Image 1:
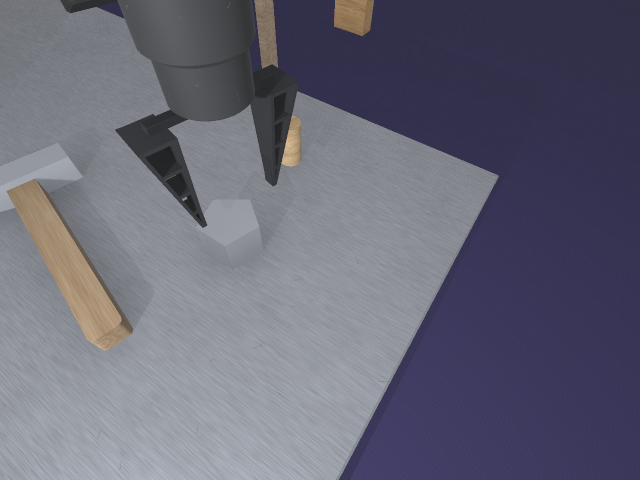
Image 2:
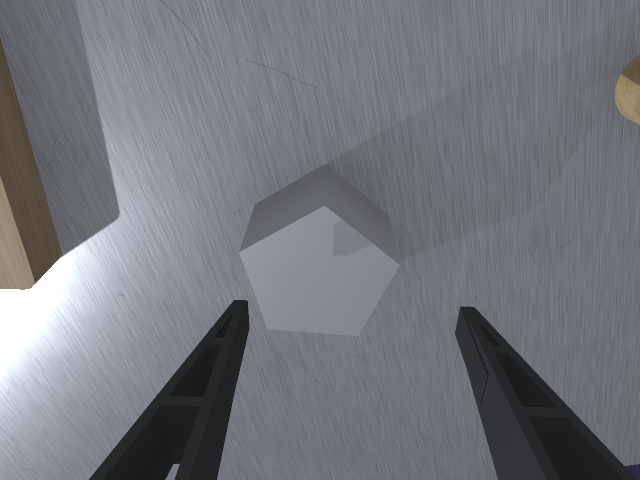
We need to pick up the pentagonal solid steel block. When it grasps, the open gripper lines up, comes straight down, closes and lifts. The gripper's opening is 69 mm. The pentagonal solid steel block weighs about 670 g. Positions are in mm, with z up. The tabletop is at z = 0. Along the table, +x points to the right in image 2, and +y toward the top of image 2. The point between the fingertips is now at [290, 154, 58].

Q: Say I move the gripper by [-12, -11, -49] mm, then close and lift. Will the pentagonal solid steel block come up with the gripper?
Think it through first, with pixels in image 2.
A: Open fingertips: [239, 263] and [399, 268]
Their height above the table: 9 mm
Way in: clear.
The fingers overlap it by 31 mm from their tips.
Width at the pads: 46 mm
Once gripped, the pads press on it about 20° from head-on.
Weight: about 670 g
Center of mass: [319, 252], 13 mm horizontally from the middle of where it's gripped
The pads can hold that.
Answer: Yes.

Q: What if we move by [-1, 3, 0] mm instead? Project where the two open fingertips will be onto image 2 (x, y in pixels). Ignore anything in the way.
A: [244, 307] and [454, 313]

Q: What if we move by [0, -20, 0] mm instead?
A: [252, 359] and [449, 365]

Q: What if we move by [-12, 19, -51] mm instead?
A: [234, 200] and [404, 204]
